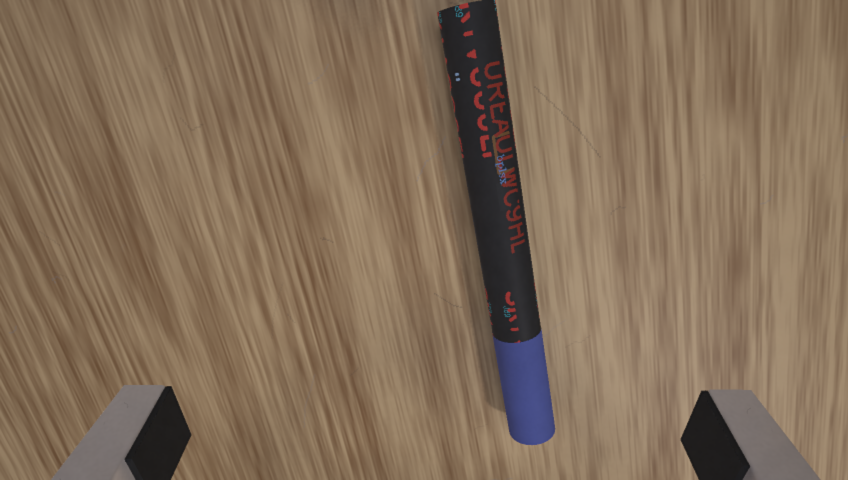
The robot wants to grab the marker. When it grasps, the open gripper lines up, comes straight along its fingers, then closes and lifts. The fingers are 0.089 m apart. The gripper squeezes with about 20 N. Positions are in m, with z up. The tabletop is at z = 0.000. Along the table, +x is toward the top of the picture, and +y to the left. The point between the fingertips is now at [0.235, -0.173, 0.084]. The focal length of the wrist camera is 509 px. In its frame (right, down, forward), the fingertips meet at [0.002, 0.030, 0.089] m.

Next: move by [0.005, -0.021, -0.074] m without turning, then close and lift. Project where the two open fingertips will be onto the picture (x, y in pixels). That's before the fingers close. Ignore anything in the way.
[357, 247] and [644, 248]

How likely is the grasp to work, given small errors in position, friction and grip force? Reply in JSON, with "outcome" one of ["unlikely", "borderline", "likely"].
{"outcome": "likely"}

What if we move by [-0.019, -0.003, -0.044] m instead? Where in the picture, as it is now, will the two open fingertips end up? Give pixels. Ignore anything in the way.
[279, 368] and [609, 371]
